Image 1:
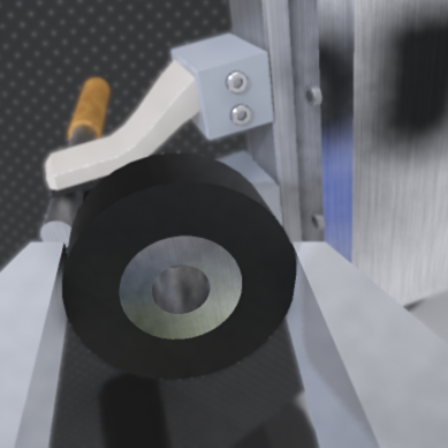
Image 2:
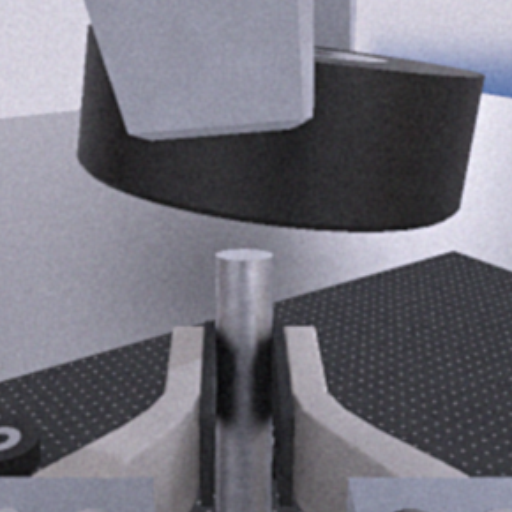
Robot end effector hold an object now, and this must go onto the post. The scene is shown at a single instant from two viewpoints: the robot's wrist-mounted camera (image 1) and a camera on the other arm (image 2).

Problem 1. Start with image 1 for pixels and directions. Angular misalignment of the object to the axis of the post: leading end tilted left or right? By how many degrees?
left, 3 degrees

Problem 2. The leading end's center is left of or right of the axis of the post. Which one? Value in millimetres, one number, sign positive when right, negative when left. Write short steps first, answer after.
Leading end at (171, 246), post at (57, 235)
Gap along the axis ≈ 13.1 mm
Pushed straight on, it lands at (168, 208)
Its miss has a component of 107.4 px right
Scale that way ≈ 4.47 px/mm
Offset = 107.4 / 4.47 = 24.0 mm
Answer: 24.0

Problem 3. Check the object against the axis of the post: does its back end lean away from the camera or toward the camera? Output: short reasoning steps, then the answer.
Leading end at (171, 246)
10 mm back along its center line: (178, 276)
If it were straight, that would be at (173, 283)
The difference has a component of 6.3 px toward the camera
At about 4.32 px/mm, that's 6.3 / 4.32 = 1.5 mm
Its back end leans asin(1.5 / 10) = 9° that way, so its leading end points away from the camera
Answer: toward

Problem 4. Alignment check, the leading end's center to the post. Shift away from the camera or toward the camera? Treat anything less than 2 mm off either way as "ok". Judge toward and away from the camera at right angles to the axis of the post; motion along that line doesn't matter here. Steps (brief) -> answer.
Image 1: leading end at (171, 246), post at (57, 235)
Image 2: leading end at (266, 180), post at (244, 254)
Let g be the gap along the axis, d the offset away from image 1's camera, and s the offset to the right in image 1
s ≈ 24.0 mm
In image 1 it looks -2.9 mm out along the axis: 0.63 g + 0.76 d - 0.14 s = -2.9
In image 2 it looks 7.8 mm out along the axis: 0.98 g + 0.06 d - 0.18 s = 7.8
Solving: g = 13.0 mm, d = -10.2 mm
Answer: away
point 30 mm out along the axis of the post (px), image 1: (28, 344)
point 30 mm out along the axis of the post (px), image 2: (244, 33)
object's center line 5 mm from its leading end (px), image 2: (273, 133)
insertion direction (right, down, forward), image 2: [0.00, 0.99, 0.12]
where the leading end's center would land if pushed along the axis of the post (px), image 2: (266, 302)

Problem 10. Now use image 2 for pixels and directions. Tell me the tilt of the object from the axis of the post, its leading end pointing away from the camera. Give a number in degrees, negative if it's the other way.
5

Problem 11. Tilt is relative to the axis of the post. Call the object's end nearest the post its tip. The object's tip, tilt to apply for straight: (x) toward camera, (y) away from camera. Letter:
x

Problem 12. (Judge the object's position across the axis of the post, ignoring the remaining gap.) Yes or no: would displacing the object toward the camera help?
No

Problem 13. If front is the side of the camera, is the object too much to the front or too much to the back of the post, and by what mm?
Too much to the front, 26.0 mm.

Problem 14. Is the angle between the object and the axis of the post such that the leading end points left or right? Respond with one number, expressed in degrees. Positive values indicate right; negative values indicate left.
-7
